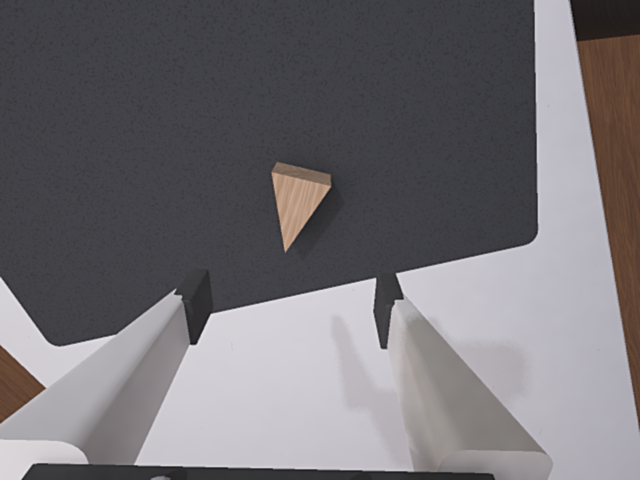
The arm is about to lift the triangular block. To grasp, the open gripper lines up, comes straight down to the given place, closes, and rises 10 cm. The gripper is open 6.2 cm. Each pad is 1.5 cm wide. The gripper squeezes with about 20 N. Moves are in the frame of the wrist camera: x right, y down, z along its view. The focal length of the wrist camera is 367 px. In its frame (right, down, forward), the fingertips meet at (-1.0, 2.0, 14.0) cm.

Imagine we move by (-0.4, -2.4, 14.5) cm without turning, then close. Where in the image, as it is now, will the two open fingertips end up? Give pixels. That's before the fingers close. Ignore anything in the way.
(261, 233) and (341, 235)

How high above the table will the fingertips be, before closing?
0.9 cm

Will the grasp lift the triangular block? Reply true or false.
true

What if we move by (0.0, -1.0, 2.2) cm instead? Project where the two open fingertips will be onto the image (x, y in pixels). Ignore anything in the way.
(226, 260) and (367, 263)

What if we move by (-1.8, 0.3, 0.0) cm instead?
(163, 297) and (325, 300)
